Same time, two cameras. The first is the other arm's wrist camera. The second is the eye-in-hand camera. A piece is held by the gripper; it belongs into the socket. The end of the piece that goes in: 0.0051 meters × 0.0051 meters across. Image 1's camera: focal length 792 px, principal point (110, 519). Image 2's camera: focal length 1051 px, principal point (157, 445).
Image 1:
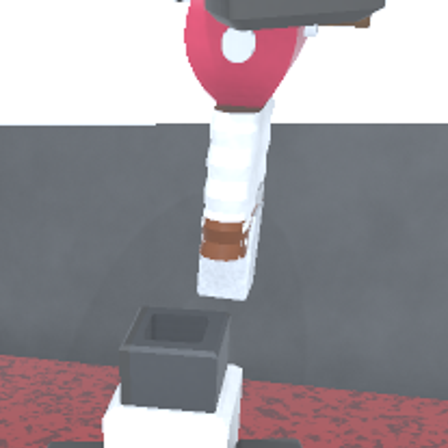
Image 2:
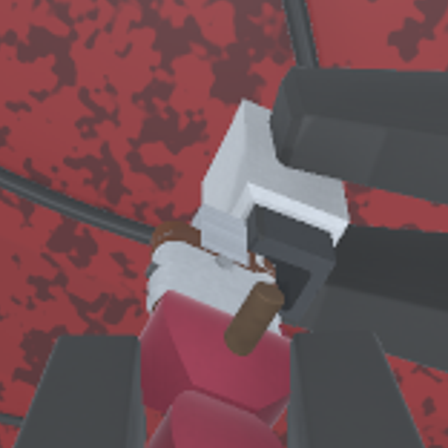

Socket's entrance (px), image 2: (277, 284)
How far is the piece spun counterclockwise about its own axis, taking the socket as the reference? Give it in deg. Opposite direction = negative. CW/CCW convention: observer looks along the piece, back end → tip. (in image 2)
-3
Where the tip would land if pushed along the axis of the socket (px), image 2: (213, 229)
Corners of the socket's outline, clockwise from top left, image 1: (152, 312), (210, 316), (201, 343), (140, 339)
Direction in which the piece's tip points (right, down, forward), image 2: [0.04, -0.65, 0.76]
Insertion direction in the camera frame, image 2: [0.03, -0.69, 0.72]
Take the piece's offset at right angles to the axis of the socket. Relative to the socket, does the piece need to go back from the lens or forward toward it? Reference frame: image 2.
Back from the lens, 7 mm.
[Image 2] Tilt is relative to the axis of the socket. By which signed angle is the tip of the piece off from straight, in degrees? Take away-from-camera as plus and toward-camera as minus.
+3°
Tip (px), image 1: (225, 288)
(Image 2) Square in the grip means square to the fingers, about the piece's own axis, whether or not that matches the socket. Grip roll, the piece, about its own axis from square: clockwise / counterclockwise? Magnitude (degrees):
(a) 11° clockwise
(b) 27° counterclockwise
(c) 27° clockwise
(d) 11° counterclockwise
c
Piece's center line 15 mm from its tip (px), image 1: (241, 131)
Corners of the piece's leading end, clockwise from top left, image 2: (202, 201), (247, 221), (224, 260), (180, 241)
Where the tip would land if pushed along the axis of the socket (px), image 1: (224, 291)
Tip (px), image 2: (213, 231)
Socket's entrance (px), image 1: (176, 327)
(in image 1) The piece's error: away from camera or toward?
Away from the camera.
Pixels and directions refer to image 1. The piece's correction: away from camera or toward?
Toward the camera.
